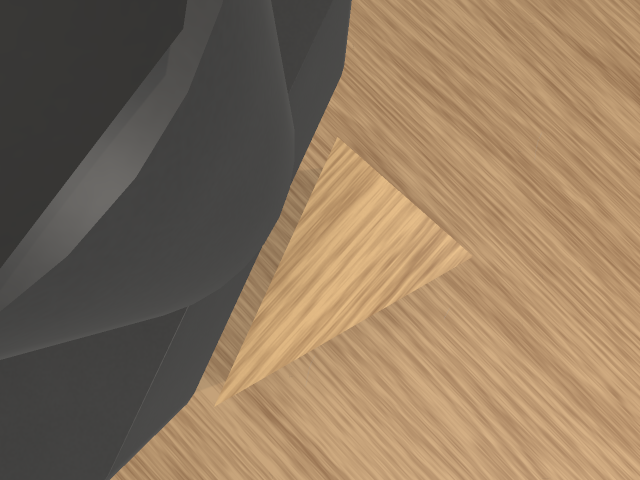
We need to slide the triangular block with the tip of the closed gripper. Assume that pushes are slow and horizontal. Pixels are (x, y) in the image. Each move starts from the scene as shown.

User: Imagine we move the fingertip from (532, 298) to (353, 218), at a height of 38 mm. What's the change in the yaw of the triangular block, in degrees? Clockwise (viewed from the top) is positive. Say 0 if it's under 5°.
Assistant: -39

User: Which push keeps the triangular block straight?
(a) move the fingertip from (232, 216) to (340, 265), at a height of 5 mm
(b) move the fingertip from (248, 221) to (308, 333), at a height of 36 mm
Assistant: (a)

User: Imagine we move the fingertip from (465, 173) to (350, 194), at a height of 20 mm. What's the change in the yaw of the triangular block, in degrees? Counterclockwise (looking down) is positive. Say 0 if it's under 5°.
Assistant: 18
